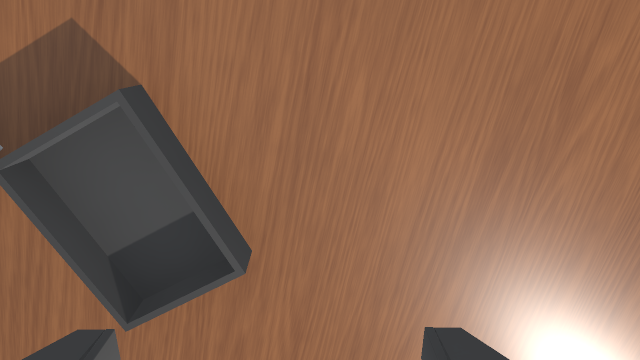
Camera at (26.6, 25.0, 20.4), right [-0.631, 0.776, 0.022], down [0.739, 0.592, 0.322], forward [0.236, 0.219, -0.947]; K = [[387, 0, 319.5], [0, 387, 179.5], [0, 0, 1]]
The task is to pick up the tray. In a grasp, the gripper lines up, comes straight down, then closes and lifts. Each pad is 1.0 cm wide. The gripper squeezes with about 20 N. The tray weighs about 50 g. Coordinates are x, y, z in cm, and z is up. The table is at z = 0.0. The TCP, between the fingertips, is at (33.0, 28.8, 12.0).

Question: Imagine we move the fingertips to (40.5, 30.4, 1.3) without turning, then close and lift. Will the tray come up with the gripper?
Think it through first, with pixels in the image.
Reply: Open fingertips: (165, 305) and (303, 305)
Their height above the table: 1.3 cm
Way in: a finger hits the tray at (154, 318).
Answer: No.
